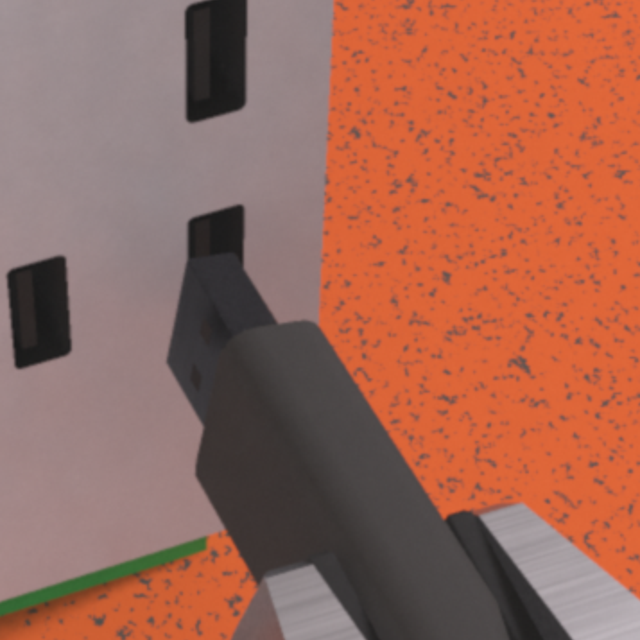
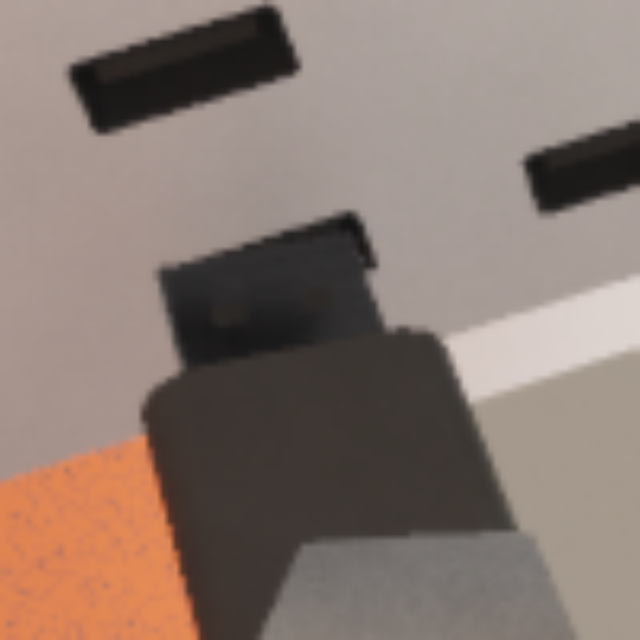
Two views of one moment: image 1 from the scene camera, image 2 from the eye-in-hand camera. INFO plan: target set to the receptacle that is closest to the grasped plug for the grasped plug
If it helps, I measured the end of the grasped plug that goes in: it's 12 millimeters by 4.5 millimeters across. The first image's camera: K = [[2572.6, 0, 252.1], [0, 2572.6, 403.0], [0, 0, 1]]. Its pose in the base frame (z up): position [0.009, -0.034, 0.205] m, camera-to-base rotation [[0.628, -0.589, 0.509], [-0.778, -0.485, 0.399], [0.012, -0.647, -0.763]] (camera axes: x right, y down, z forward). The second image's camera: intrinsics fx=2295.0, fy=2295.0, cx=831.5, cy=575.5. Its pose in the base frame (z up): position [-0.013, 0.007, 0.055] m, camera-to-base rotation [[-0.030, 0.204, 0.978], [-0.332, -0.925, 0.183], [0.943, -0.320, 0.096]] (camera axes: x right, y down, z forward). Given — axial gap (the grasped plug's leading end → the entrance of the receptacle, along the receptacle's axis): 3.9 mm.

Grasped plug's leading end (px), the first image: (198, 307)
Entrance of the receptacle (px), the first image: (215, 262)
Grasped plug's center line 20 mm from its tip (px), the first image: (294, 466)
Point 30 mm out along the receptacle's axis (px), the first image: (355, 515)
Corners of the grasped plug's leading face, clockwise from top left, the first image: (185, 257), (234, 250), (211, 354), (164, 362)
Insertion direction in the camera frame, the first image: [-0.38, -0.71, 0.59]
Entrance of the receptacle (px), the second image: (273, 269)
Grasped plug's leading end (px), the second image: (258, 274)
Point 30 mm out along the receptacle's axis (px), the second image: (354, 605)
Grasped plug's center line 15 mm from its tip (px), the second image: (311, 437)
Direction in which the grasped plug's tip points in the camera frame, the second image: [-0.36, -0.71, 0.61]
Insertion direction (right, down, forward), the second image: [-0.31, -0.71, 0.63]
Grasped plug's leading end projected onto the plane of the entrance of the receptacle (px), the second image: (249, 235)
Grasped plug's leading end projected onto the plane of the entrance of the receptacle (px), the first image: (182, 276)

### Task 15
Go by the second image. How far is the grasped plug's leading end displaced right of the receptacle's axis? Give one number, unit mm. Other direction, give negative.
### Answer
-1.0

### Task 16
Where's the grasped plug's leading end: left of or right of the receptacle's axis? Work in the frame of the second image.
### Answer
Left

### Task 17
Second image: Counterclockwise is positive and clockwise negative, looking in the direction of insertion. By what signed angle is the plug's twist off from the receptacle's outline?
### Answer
-11°

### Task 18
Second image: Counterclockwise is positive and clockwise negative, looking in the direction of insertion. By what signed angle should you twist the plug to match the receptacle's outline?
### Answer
+11°

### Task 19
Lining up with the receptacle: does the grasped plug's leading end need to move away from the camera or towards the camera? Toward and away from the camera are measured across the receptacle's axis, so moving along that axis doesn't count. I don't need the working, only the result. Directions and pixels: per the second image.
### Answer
Away

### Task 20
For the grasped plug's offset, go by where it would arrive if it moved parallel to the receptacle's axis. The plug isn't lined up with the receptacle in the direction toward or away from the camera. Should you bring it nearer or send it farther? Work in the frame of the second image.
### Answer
Farther

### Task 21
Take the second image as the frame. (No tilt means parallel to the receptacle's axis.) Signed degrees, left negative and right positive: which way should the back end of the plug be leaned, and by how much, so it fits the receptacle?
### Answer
-3°

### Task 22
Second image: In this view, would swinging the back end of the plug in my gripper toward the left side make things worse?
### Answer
No

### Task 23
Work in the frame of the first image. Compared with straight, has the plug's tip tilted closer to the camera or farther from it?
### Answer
Farther from the camera.

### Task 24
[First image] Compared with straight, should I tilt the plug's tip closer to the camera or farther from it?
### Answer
Closer to the camera.

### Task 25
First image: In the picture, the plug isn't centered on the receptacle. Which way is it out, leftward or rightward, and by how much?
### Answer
Leftward, 3.1 mm

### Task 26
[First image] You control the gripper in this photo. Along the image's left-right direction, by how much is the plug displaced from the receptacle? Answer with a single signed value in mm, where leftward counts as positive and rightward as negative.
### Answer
+3.1 mm
